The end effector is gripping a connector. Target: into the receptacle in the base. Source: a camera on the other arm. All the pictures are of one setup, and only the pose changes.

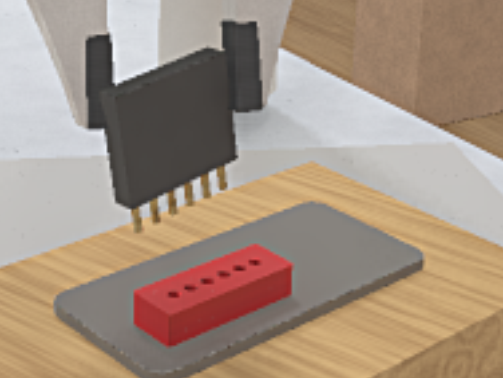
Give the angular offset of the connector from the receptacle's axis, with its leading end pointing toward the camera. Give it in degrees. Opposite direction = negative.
-2
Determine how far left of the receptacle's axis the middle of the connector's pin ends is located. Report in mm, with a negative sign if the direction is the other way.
8.3
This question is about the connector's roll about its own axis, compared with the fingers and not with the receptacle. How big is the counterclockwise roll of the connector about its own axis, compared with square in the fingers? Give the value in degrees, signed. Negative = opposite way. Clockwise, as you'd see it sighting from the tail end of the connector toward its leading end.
18
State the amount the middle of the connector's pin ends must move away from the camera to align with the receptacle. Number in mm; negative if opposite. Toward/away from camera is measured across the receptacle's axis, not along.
1.2

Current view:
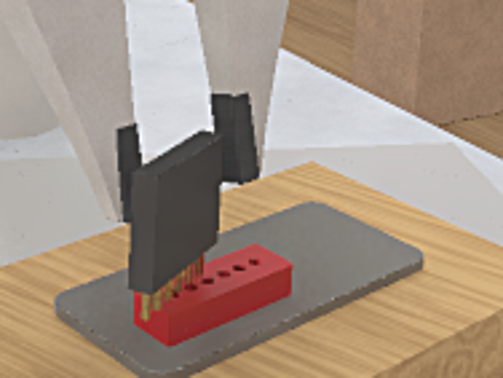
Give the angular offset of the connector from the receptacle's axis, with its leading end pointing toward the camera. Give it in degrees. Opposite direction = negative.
2
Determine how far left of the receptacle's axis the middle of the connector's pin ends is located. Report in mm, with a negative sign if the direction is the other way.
9.6
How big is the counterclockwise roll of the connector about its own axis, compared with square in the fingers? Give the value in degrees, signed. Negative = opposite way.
22
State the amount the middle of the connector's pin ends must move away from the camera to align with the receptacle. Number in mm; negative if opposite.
10.0

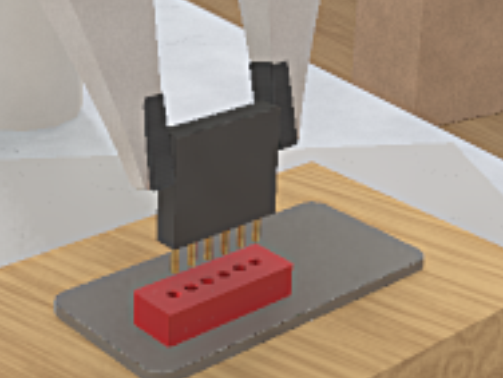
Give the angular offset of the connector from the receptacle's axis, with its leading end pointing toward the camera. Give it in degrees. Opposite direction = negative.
0
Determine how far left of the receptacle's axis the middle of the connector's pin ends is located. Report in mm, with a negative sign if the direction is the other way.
0.0
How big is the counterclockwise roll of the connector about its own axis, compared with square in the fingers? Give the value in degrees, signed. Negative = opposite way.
0
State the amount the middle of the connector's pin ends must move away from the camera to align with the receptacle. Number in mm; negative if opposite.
0.0

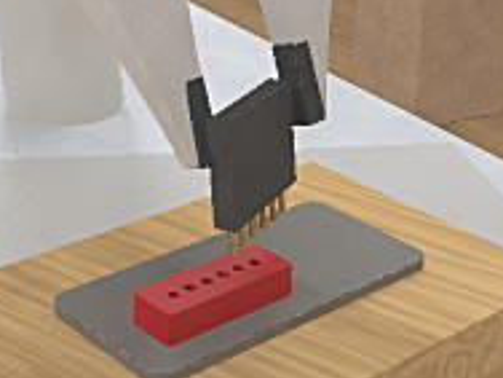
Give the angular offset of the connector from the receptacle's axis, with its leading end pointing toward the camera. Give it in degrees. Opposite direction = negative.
1
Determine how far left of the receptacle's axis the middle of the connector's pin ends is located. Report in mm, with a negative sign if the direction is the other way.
-9.9
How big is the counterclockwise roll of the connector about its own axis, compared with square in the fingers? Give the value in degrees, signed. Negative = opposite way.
19
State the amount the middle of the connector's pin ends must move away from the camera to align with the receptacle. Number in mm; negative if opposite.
-14.1

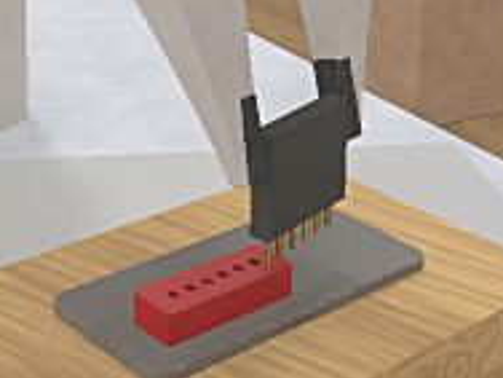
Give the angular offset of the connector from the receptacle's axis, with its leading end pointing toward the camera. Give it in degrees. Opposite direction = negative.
-2
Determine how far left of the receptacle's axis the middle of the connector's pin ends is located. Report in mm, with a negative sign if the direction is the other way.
-19.5
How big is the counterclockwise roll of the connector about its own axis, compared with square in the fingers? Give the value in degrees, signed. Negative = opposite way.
0
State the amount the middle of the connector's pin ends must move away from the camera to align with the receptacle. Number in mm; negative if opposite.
-17.5

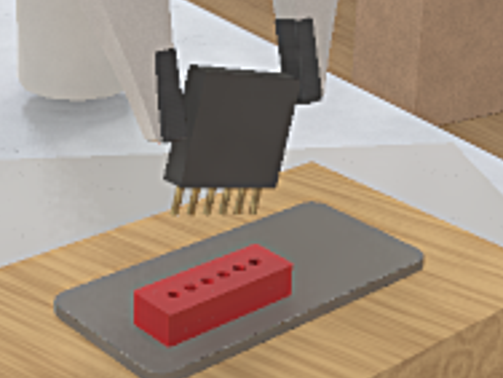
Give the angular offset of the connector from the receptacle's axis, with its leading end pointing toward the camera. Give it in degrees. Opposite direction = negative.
11
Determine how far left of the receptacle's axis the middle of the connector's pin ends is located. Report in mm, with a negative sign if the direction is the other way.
0.8
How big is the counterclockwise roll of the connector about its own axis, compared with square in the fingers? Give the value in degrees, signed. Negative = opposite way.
4
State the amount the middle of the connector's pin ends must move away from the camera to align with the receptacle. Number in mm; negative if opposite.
-2.6
